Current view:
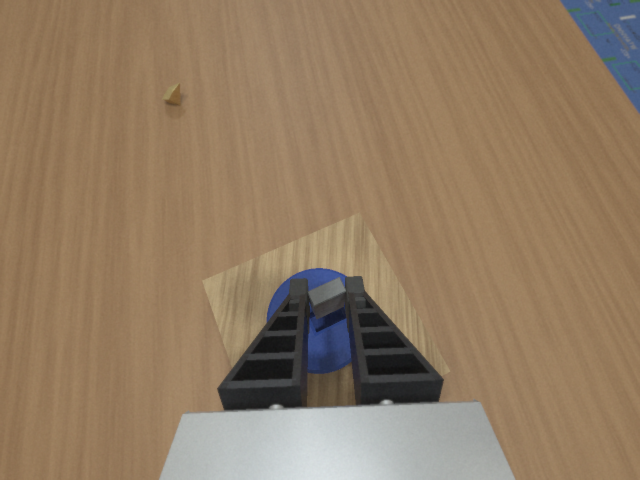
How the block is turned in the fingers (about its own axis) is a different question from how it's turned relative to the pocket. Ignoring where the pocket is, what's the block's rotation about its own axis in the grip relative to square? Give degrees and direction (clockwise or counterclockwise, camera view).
23° counterclockwise
